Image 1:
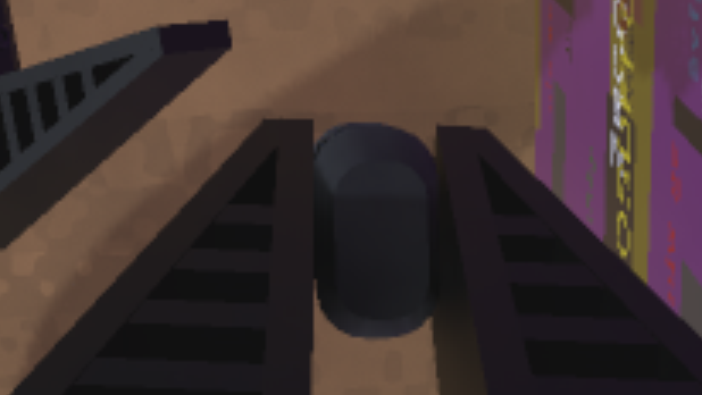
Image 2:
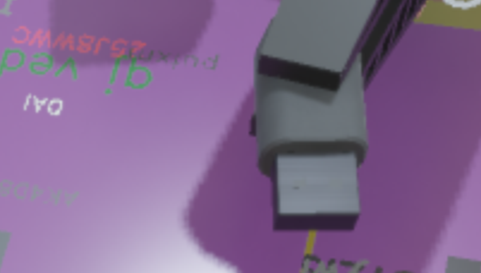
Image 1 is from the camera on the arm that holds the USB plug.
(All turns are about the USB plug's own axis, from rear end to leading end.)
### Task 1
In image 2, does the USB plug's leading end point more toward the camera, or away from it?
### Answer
Toward
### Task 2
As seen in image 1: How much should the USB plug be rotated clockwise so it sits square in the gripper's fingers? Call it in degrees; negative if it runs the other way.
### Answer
4
